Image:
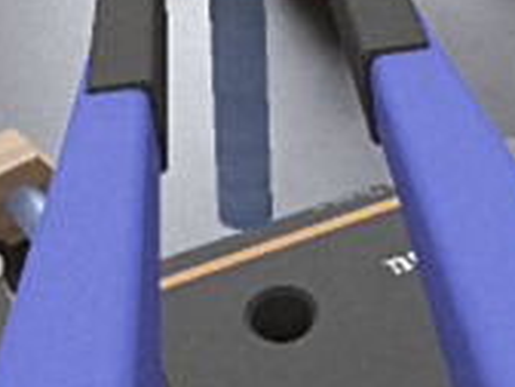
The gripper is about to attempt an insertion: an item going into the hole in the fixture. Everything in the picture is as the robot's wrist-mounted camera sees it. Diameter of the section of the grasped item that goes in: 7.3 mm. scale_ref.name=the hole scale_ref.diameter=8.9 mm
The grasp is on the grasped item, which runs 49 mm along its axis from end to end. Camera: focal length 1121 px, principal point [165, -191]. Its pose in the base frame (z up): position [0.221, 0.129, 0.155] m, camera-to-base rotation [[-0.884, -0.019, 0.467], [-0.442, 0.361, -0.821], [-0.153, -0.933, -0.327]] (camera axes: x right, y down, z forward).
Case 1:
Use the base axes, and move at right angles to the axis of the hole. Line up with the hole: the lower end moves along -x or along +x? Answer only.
-x
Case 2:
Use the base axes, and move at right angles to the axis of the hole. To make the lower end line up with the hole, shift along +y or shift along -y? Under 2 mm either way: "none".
none
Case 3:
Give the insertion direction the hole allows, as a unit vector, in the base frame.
[0.00, 0.00, -1.00]
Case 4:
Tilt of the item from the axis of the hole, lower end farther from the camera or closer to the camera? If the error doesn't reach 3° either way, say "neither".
closer
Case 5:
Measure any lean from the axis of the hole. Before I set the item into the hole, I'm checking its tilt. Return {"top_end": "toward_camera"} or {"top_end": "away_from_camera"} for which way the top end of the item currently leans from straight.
{"top_end": "away_from_camera"}
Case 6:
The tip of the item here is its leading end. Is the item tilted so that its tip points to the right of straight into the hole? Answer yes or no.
no
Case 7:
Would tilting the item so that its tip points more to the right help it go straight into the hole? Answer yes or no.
yes
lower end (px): [245, 215]
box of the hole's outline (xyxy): [249, 289, 313, 339]
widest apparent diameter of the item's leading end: 55 px
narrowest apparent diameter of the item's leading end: 29 px
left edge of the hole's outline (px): [249, 318]
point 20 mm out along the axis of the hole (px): [263, 193]
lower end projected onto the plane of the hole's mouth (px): [261, 316]
